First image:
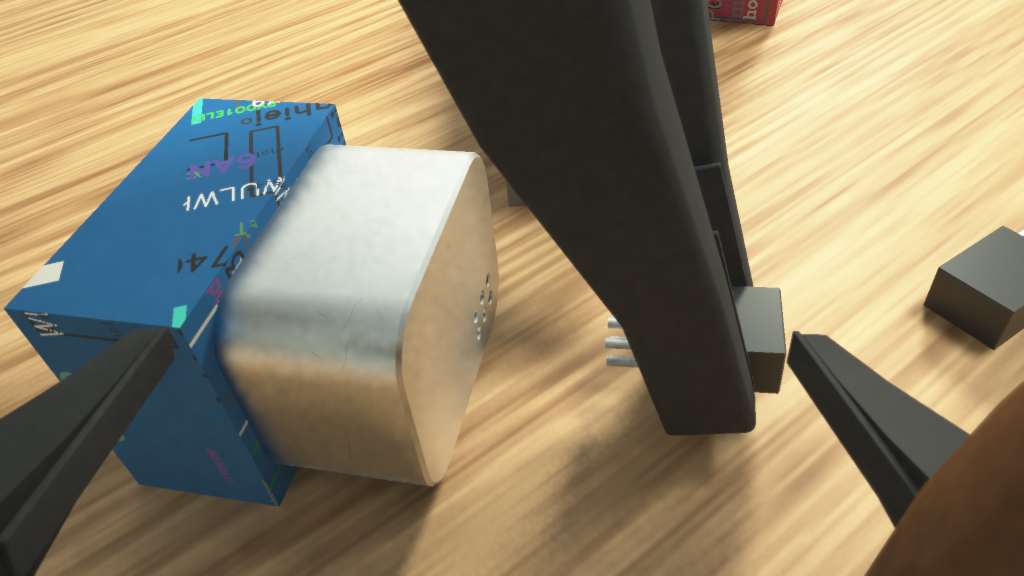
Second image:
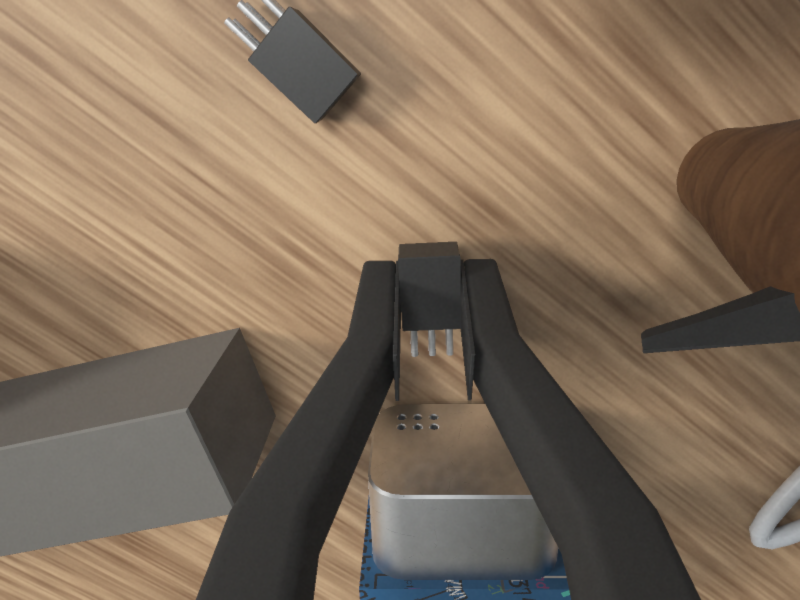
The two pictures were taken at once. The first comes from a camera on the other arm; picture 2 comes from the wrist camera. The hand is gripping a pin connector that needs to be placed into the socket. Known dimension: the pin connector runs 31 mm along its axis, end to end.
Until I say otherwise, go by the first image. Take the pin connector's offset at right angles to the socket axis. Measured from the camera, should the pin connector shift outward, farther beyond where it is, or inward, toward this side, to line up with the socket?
Outward
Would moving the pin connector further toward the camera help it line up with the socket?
No
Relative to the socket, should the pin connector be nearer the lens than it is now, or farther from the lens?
Farther
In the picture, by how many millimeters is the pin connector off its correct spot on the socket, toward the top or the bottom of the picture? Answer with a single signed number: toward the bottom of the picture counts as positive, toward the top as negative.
+2.7 mm
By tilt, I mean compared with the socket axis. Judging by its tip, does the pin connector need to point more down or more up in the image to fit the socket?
up
